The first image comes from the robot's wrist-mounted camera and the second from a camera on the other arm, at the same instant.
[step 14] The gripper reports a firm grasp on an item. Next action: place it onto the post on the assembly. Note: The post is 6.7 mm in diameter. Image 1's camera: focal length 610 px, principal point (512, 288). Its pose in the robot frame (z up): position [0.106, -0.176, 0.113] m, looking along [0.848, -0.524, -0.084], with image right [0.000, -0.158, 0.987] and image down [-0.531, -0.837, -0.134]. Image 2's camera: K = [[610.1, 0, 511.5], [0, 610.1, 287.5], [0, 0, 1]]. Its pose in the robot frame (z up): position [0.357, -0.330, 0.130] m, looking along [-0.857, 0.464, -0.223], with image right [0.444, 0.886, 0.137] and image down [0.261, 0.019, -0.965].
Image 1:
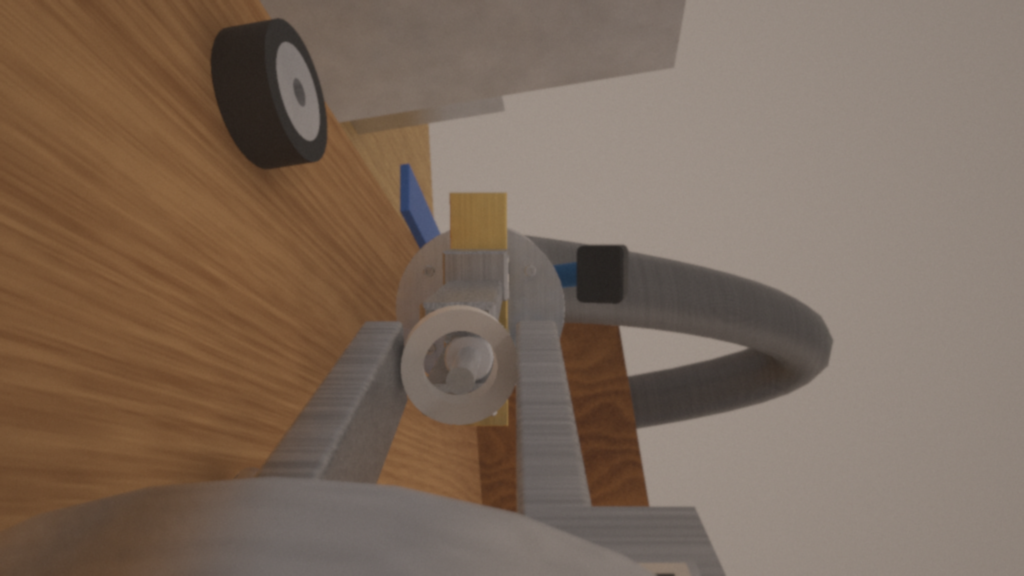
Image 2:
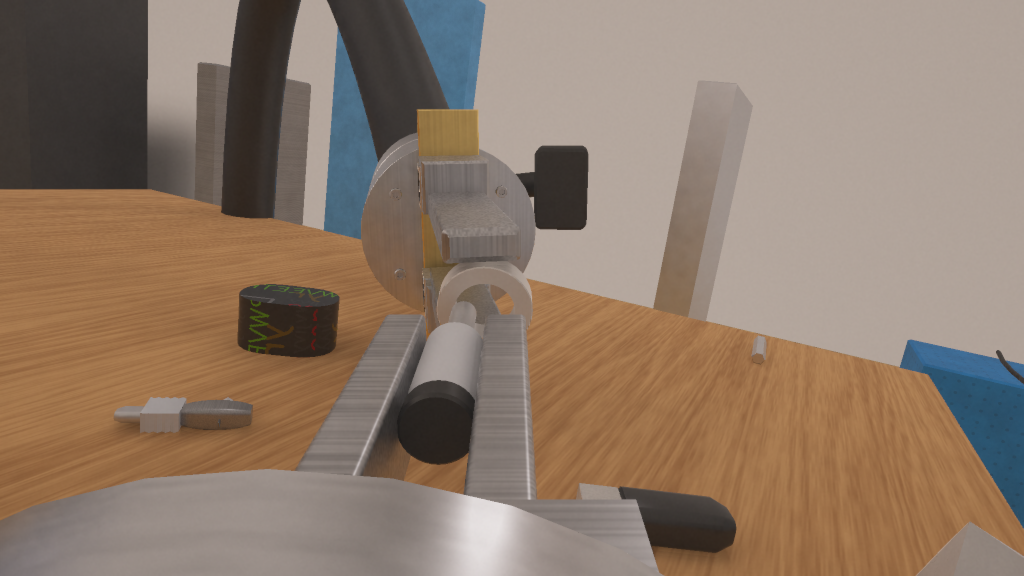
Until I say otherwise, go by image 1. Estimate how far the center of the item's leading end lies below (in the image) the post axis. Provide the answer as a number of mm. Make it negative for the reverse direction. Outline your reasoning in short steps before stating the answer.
Leading end at (458, 360), post at (460, 381)
Gap along the axis ≈ 2.1 mm
Pushed straight on, it lands at (459, 358)
Its miss has a component of 22.6 px toward the top of the picture
Scale that way ≈ 4.2 px/mm
Offset = 22.6 / 4.2 = 5.4 mm
Answer: -5.4
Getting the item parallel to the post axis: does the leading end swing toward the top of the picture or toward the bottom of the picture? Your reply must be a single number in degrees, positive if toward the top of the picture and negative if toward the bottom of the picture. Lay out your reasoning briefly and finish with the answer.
Leading end at (458, 360)
10 mm back along its center line: (461, 370)
If it were straight, that would be at (454, 370)
The difference has a component of 0.1 px toward the bottom of the picture
At about 4.59 px/mm, that's 0.1 / 4.59 = 0.0 mm
Its back end leans asin(0.0 / 10) = 0° that way
Answer: 0
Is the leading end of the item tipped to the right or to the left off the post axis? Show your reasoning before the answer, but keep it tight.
Leading end at (458, 360)
10 mm back along its center line: (461, 370)
If it were straight, that would be at (454, 370)
The difference has a component of 7.4 px to the right
At about 4.67 px/mm, that's 7.4 / 4.67 = 1.6 mm
Its back end leans asin(1.6 / 10) = 9° that way, so its leading end points to the left
Answer: left
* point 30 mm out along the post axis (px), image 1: (445, 421)
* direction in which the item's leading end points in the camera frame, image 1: [-0.15, -0.10, 0.98]
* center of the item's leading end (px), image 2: (484, 311)
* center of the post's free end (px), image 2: (463, 313)
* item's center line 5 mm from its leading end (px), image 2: (485, 302)
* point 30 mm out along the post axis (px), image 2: (471, 281)
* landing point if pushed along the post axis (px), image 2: (484, 313)
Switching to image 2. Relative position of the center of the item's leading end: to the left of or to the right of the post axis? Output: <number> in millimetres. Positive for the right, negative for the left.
+5.3
